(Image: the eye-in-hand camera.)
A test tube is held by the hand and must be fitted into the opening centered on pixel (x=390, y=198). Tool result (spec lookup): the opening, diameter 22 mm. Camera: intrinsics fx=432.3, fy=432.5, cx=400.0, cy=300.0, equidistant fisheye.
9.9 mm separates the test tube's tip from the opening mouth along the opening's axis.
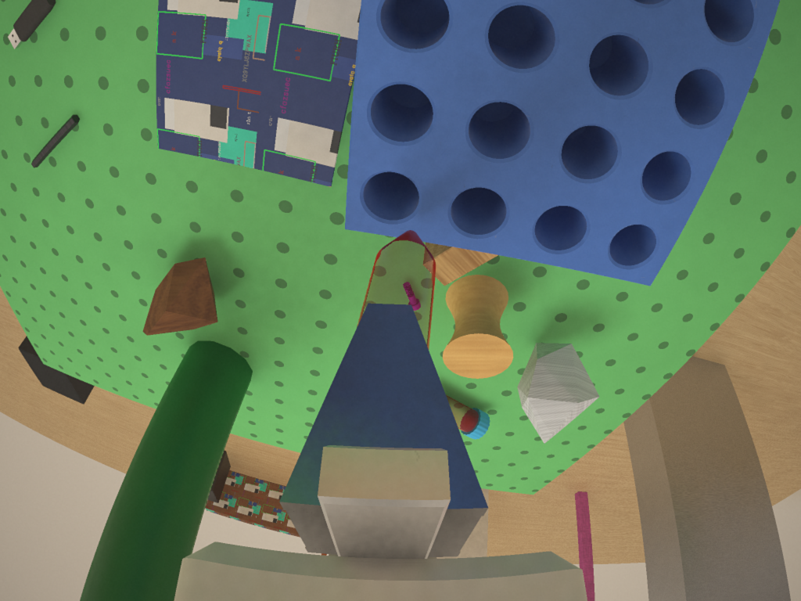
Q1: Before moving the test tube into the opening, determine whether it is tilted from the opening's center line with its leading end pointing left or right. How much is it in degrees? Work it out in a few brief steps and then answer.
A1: Leading end at (410, 236)
30 mm back along its center line: (401, 285)
If it were straight, that would be at (402, 288)
The difference has a component of 0.8 px left
At about 3.04 px/mm, that's 0.8 / 3.04 = 0.3 mm
Its rear end leans asin(0.3 / 30) = 1° that way, so its leading end points right
Answer: 1° right
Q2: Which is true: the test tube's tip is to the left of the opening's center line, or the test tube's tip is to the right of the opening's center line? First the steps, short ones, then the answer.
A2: Leading end at (410, 236), opening at (390, 198)
Gap along the axis ≈ 9.9 mm
Pushed straight in, it lands at (413, 222)
Its miss has a component of 26.8 px right
Scale that way ≈ 2.54 px/mm
Offset = 26.8 / 2.54 = 10.6 mm
Answer: Right
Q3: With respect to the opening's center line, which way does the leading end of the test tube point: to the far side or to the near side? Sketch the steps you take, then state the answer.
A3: If it were straight, the test tube would be seen about 35° from end-on
It's seen about 33° from end-on
Its rear end leans 35 - 33 = 2° to the near side, so its leading end points to the far side
Answer: Far side
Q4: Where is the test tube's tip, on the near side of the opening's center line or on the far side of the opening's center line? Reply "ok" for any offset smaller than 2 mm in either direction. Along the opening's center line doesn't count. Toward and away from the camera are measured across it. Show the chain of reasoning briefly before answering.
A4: Leading end at (410, 236), opening at (390, 198)
Gap along the axis ≈ 9.9 mm
Pushed straight in, it lands at (413, 222)
Its miss has a component of 18.6 px to the far side
Scale that way ≈ 2.13 px/mm
Offset = 18.6 / 2.13 = 8.7 mm
Answer: Far side
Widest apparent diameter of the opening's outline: 57 px
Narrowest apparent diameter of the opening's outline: 48 px
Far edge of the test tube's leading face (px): (409, 241)
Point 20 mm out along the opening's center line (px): (383, 226)
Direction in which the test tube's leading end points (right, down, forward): [0.12, -0.66, 0.74]
